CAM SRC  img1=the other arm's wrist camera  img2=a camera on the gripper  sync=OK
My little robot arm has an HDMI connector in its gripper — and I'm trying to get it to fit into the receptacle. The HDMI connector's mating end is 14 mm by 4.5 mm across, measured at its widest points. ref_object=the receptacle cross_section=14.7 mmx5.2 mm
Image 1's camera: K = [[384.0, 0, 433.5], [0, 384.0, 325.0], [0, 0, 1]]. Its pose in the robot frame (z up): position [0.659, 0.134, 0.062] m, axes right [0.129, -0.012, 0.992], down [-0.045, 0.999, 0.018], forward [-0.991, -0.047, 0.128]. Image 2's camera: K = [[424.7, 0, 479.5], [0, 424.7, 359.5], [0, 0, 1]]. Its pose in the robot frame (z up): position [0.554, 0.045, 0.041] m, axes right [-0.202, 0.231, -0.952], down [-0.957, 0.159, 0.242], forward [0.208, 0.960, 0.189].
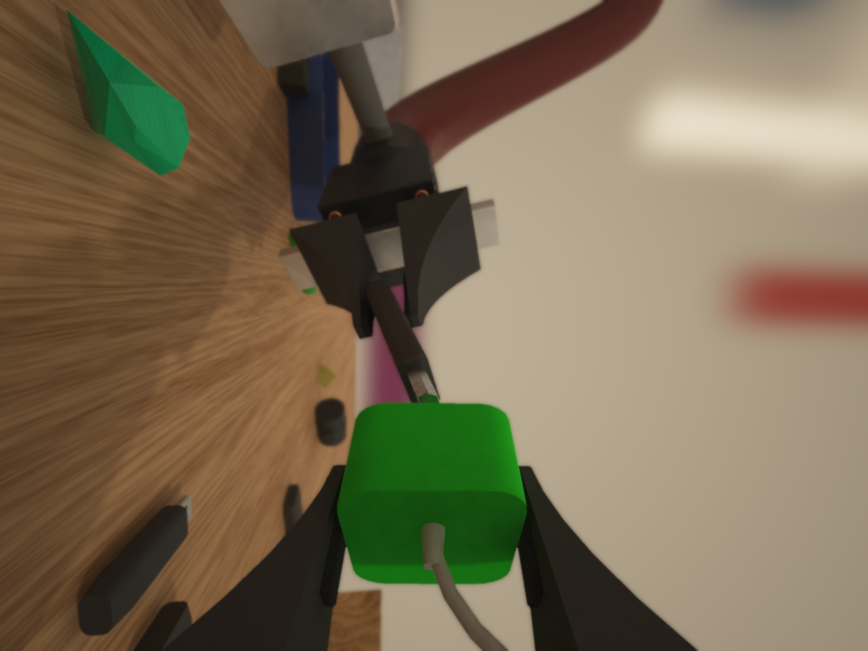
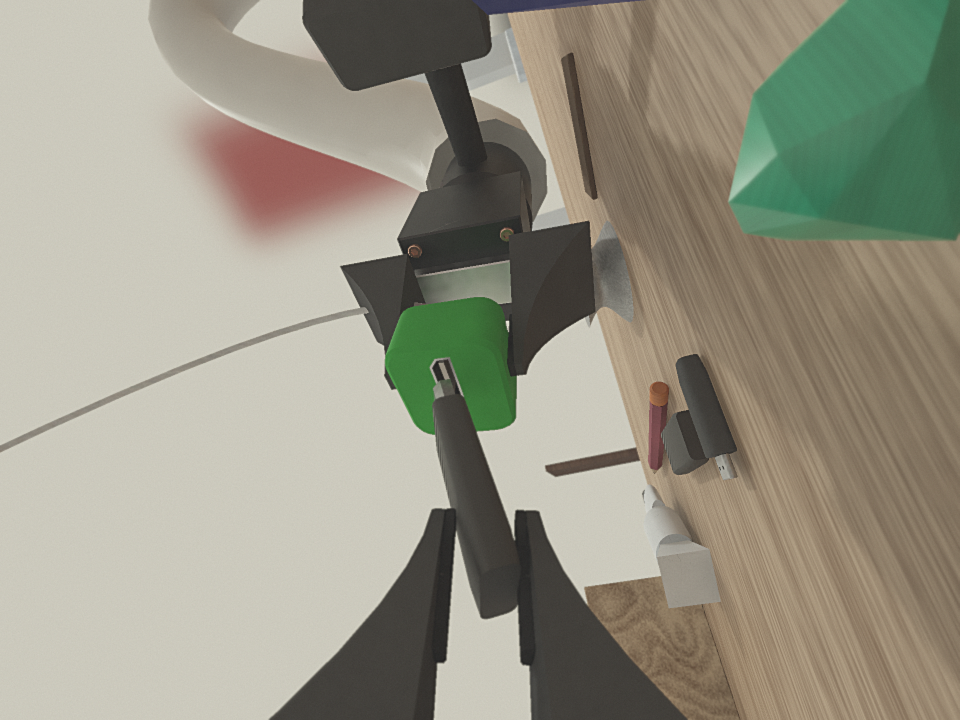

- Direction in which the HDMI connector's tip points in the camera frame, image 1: [0.34, 0.56, -0.75]
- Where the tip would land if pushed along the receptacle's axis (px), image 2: [446, 380]
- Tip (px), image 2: [442, 400]
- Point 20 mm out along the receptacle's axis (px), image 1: [433, 374]
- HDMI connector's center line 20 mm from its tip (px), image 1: [408, 359]
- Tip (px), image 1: [433, 412]
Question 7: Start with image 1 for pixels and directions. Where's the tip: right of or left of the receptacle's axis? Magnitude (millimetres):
0.0 mm
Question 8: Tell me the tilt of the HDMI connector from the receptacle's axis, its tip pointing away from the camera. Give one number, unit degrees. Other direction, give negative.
0
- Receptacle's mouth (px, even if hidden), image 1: [433, 437]
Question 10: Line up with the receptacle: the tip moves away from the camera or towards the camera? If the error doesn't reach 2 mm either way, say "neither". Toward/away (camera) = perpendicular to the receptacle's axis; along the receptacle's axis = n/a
neither
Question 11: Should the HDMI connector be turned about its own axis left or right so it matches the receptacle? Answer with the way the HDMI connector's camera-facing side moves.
Right
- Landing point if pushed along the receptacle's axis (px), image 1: [433, 438]
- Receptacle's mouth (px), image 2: [446, 380]
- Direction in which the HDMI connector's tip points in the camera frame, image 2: [-0.26, -0.58, 0.77]
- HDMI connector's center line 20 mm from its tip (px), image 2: [460, 459]
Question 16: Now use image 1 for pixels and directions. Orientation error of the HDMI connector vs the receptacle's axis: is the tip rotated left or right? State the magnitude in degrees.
20° right
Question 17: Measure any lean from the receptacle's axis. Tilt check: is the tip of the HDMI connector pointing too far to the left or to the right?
right
